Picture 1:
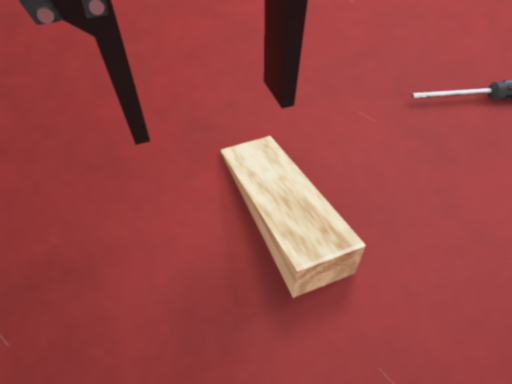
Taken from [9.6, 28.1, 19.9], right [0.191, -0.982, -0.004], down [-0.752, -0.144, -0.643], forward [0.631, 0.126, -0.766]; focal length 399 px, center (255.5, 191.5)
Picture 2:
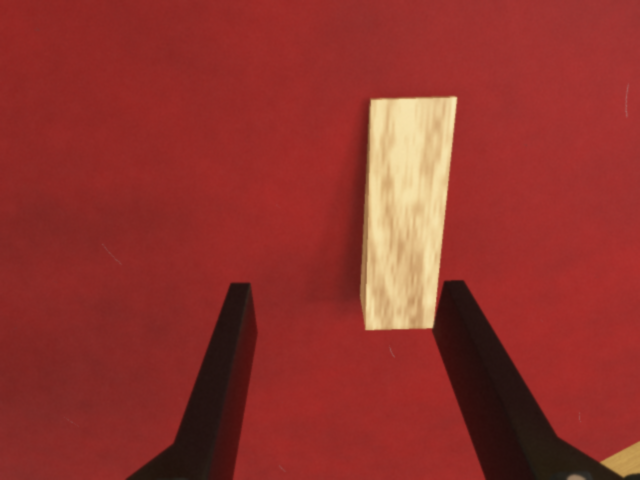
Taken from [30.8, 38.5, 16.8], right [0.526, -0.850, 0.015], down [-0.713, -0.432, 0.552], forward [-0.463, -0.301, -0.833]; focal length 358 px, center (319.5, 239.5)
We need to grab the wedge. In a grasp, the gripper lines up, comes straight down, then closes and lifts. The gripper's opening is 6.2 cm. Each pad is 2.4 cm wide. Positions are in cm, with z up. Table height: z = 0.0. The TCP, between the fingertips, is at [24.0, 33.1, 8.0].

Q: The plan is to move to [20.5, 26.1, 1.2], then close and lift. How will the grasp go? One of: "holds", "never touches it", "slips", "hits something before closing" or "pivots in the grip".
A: holds

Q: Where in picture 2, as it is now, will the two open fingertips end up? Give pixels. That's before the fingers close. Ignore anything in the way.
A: [351, 308] and [454, 306]

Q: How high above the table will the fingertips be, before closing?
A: 1.2 cm

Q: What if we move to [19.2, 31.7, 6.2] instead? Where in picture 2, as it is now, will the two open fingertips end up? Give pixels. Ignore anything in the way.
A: [242, 358] and [378, 356]

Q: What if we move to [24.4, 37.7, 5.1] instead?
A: [154, 197] and [325, 196]

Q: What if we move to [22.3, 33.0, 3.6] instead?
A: [253, 266] and [387, 264]

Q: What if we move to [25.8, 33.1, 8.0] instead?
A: [280, 273] and [476, 271]

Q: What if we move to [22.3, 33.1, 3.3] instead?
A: [252, 259] and [384, 257]

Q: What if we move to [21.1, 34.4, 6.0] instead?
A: [203, 306] and [353, 304]

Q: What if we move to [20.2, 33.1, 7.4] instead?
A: [215, 357] and [370, 355]
